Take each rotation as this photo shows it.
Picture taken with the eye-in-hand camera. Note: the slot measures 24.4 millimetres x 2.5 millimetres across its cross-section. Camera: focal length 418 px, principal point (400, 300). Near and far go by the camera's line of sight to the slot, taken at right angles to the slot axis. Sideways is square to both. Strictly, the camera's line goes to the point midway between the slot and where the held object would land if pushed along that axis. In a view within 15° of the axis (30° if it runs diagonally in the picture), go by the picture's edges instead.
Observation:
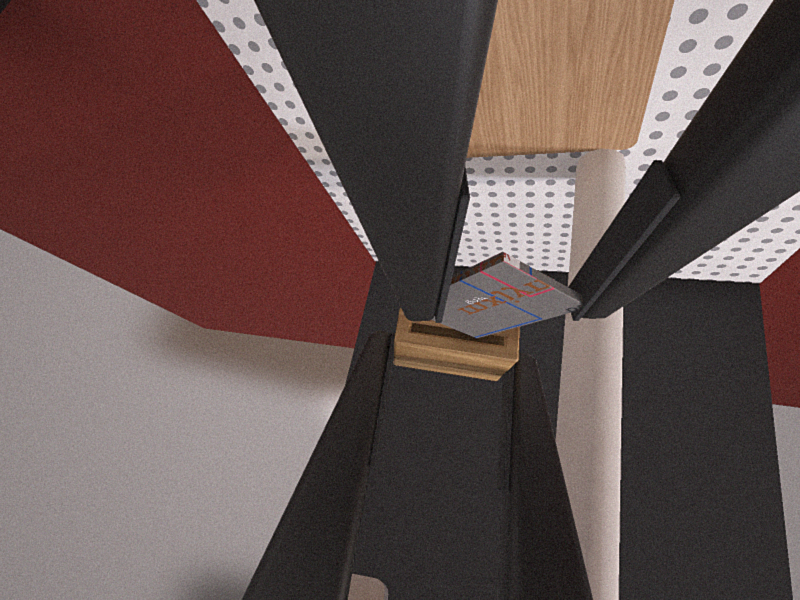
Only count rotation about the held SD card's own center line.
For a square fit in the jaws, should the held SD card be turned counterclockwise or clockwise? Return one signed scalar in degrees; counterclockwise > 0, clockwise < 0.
12
